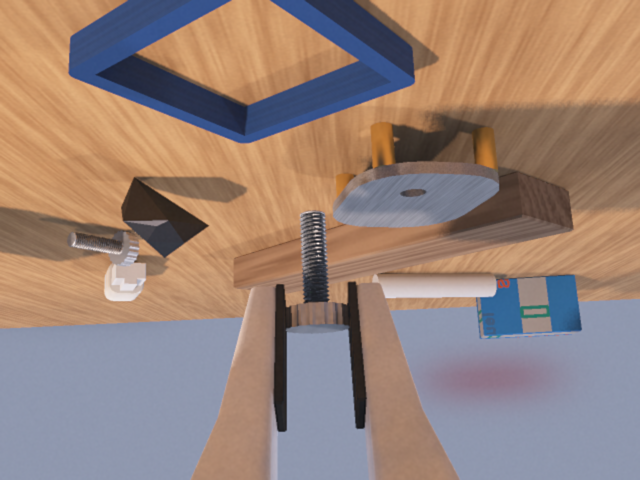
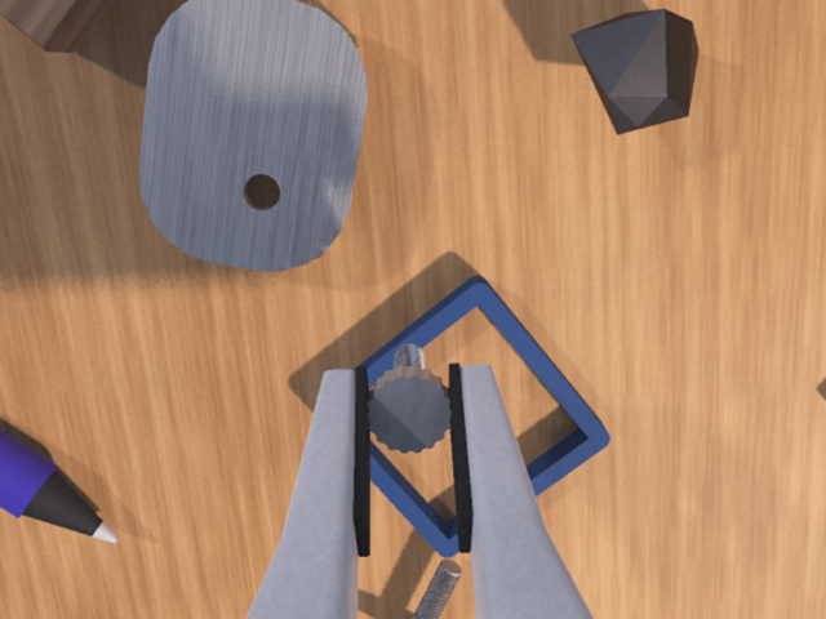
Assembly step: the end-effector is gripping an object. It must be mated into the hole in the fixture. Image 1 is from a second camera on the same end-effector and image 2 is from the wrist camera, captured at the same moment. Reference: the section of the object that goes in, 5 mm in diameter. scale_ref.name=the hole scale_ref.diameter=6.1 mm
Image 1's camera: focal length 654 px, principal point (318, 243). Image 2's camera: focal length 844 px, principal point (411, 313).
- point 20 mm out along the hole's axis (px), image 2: (239, 212)
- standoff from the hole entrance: 11.5 mm
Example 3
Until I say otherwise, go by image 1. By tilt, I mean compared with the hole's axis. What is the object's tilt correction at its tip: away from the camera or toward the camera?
The tip needs 2° toward the camera.
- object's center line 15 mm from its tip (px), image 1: (316, 291)
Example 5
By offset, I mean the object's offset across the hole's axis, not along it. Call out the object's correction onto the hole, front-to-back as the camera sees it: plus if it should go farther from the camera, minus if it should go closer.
+28.0 mm
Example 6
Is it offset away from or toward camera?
Toward
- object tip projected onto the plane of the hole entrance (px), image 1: (310, 157)
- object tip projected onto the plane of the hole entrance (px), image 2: (408, 335)
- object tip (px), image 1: (312, 213)
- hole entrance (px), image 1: (413, 192)
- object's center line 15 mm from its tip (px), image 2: (409, 394)
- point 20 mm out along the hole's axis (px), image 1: (419, 277)
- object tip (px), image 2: (408, 356)
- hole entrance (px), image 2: (261, 192)
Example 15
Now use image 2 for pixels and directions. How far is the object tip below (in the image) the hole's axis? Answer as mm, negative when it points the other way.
25.2
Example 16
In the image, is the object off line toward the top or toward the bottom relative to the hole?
Toward the bottom
